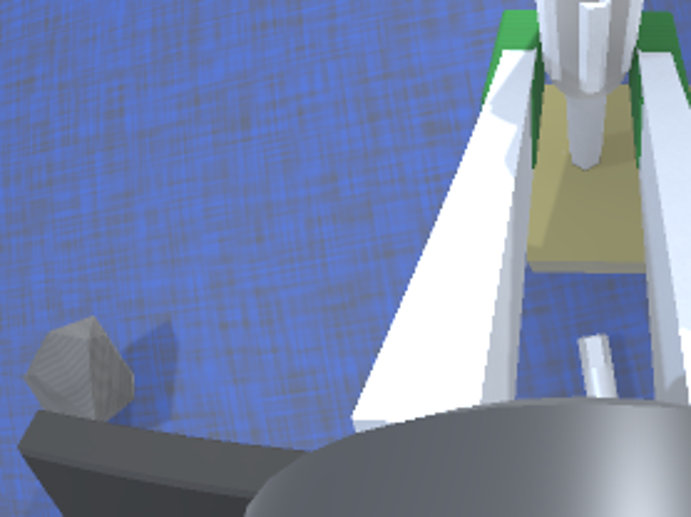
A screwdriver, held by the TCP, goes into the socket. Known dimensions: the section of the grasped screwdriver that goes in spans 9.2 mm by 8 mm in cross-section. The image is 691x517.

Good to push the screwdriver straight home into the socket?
Yes. It's lined up and straight, so guide it straight in.
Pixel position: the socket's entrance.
(585, 155)
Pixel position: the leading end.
(585, 155)
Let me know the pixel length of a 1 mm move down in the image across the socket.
3.3
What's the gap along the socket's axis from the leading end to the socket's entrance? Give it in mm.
Hard to tell when looking along the axis: probably 0 to 17 mm. A side view would settle it.
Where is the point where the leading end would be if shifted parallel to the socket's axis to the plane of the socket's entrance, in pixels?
(585, 155)
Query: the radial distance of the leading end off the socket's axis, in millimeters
0
